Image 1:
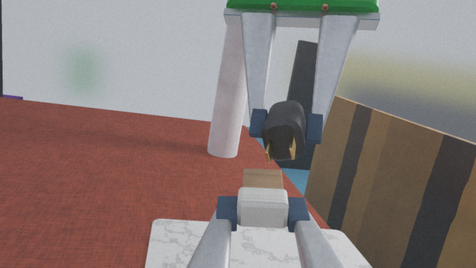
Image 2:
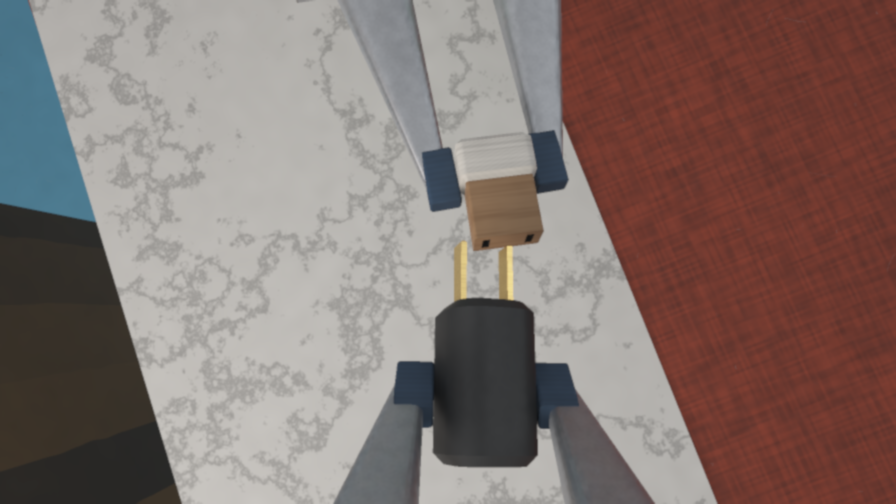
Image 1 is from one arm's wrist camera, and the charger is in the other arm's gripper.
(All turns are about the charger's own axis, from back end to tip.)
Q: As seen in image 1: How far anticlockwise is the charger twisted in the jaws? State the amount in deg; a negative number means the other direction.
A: 16

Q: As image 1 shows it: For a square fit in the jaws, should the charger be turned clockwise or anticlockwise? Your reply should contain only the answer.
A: Clockwise

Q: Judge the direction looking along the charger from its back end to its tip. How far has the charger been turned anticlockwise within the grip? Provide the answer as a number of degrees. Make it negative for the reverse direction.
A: -16
